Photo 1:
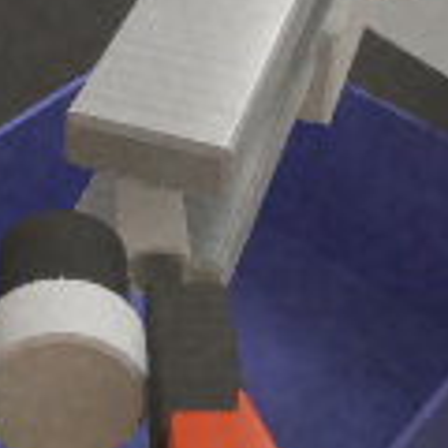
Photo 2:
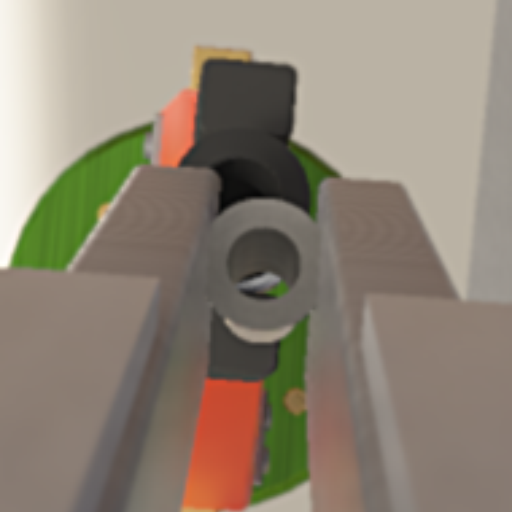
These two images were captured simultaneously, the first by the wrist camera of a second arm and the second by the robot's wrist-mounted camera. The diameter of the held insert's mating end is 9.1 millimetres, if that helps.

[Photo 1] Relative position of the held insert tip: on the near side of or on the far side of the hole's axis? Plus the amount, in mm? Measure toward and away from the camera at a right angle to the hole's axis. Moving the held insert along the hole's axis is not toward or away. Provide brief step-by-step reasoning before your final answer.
Tip at [156, 273], hole at [61, 262]
Gap along the axis ≈ 1.6 mm
Pushed straight in, it lands at [157, 281]
Its miss has a component of 23.5 px to the far side
Scale that way ≈ 6.26 px/mm
Offset = 23.5 / 6.26 = 3.8 mm
=> far side, 3.8 mm
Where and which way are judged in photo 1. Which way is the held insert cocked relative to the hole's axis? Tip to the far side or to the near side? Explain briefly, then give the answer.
Tip at [156, 273]
10 mm back along its center line: [151, 219]
If it were straight, that would be at [152, 224]
The difference has a component of 4.6 px to the near side
At about 6.03 px/mm, that's 4.6 / 6.03 = 0.8 mm
Its rear end leans asin(0.8 / 10) = 5° that way, so its tip points to the far side
=> far side
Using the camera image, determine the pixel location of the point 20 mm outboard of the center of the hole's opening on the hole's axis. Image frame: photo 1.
[61, 167]
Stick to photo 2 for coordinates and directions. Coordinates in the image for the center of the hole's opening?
[240, 197]
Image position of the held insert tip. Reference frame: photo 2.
[261, 302]
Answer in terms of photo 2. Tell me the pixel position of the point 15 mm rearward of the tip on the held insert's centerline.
[262, 283]
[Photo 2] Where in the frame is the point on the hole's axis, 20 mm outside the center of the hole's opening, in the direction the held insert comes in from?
[253, 160]
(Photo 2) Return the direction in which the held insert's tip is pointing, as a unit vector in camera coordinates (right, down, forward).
[0.03, 0.21, 0.98]
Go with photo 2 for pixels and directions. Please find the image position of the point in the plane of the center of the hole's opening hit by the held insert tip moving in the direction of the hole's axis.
[259, 303]
